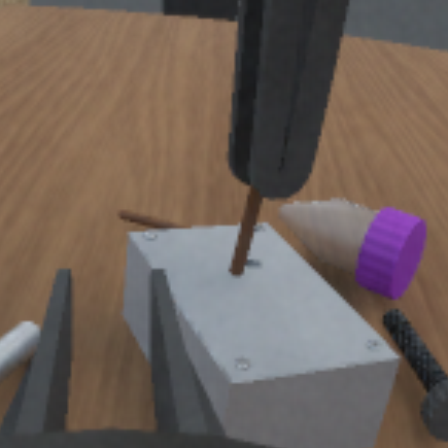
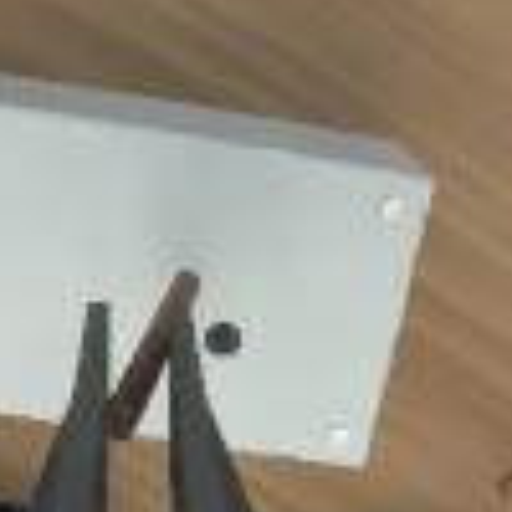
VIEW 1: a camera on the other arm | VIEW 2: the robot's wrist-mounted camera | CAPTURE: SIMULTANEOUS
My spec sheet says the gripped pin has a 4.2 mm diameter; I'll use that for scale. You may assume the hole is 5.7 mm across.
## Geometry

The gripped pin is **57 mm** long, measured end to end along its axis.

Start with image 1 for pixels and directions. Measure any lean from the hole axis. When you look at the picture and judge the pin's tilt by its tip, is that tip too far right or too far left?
The tip is too far left.
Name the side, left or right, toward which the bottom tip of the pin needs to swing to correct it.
right
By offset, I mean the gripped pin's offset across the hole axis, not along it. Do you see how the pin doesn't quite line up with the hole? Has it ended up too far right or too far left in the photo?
It's ended up too far left.
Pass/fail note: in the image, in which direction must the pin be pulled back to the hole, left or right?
Right
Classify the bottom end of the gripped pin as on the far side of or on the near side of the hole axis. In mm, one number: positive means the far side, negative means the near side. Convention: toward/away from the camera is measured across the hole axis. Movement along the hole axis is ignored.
-10
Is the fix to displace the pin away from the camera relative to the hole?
Yes
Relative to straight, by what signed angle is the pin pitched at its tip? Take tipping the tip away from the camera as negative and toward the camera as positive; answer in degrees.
-9°
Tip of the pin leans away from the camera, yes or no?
Yes
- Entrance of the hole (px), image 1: (252, 262)
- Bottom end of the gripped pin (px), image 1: (235, 273)
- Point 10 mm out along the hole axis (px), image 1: (256, 232)
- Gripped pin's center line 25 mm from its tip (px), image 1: (254, 201)
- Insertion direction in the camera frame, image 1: [-0.05, 0.87, 0.49]
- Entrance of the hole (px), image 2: (223, 341)
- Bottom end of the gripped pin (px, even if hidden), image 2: (188, 282)
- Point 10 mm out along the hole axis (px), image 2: (227, 364)
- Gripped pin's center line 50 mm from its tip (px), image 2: (128, 403)
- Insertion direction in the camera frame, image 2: [0.00, -0.34, 0.94]
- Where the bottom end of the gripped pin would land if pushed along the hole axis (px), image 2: (187, 280)
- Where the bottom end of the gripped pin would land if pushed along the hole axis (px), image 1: (235, 276)
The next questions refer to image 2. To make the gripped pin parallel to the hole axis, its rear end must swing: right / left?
Right
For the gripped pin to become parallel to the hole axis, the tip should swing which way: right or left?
Left
